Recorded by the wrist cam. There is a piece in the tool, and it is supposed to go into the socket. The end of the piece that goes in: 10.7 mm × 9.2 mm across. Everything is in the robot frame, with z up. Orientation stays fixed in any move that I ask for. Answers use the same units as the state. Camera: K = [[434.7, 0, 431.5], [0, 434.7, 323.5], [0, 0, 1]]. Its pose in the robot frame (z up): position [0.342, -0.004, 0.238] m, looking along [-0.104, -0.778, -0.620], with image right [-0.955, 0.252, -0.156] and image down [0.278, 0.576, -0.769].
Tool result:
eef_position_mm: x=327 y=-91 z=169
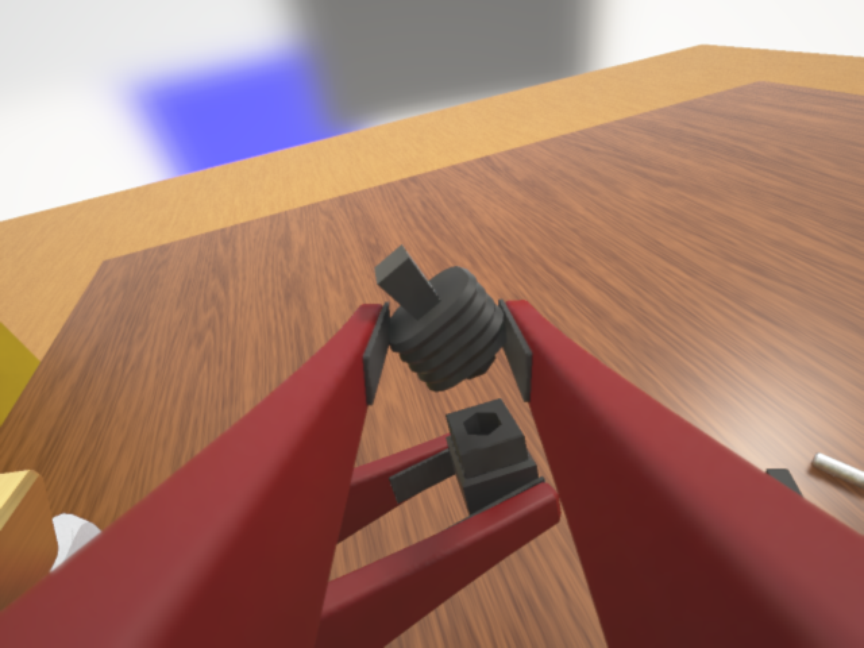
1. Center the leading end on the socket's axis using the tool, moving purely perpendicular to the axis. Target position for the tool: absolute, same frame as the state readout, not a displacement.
x=330 y=-91 z=169
